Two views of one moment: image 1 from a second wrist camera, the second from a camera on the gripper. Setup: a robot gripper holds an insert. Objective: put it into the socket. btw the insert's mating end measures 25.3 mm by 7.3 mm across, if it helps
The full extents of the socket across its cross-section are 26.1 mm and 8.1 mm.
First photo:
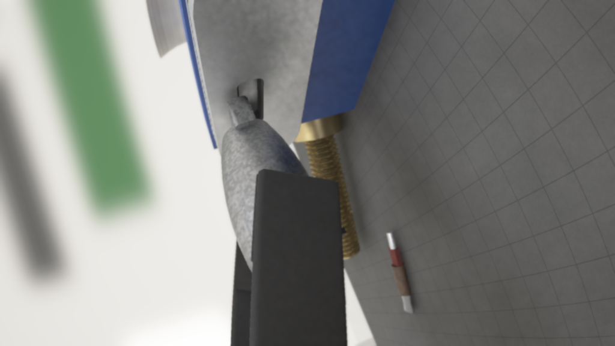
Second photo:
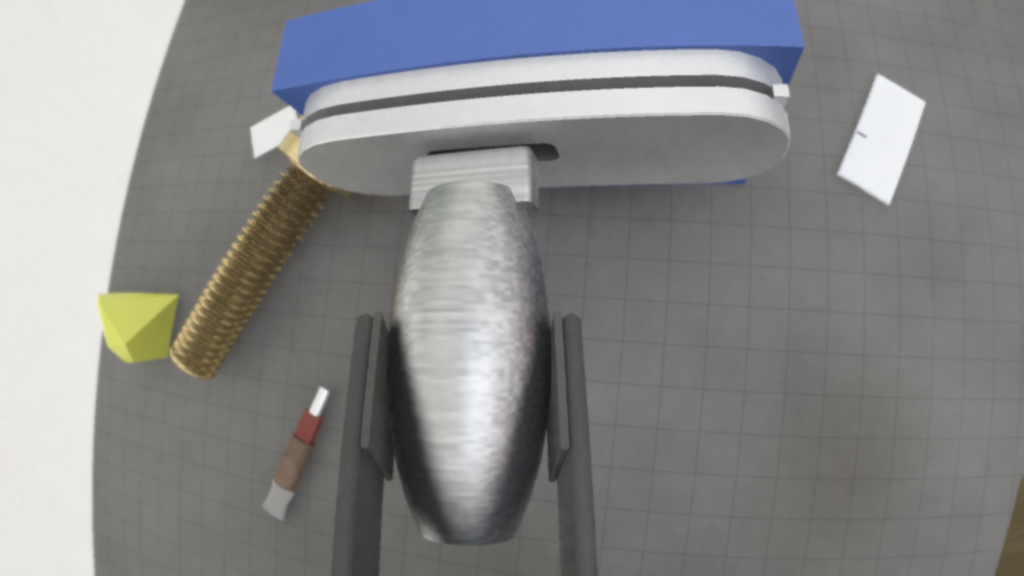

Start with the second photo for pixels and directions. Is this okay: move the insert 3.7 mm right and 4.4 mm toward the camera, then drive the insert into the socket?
No. That move goes the wrong way. Shift the insert 3.7 mm right and 4.4 mm away from the camera. Then guide it straight in.
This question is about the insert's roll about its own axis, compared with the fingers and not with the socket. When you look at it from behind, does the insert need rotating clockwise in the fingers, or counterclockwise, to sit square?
clockwise
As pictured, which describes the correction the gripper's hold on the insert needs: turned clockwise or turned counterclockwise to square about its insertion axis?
It needs to be turned clockwise.
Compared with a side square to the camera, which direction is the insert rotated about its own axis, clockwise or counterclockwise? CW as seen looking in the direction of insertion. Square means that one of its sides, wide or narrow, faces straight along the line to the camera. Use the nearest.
Counterclockwise
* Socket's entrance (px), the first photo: (251, 104)
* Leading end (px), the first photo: (239, 117)
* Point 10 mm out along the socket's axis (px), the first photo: (259, 126)
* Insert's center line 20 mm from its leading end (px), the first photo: (256, 163)
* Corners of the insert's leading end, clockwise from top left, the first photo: (226, 100), (246, 94), (250, 132), (234, 137)
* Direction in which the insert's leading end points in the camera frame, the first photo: [-0.38, -0.85, 0.37]
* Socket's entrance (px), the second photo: (492, 155)
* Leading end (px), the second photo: (474, 157)
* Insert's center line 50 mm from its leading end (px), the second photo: (468, 411)
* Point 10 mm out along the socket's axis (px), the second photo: (491, 200)
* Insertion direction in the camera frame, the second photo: [0.03, -0.99, 0.16]
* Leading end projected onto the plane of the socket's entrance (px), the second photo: (475, 146)
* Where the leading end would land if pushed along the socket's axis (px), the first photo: (237, 112)
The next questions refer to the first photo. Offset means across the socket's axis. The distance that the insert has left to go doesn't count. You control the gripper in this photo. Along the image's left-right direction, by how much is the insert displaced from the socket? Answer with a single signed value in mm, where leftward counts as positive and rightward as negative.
+5.6 mm
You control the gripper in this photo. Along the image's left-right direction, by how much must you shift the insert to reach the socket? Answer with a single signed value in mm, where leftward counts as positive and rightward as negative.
-5.6 mm
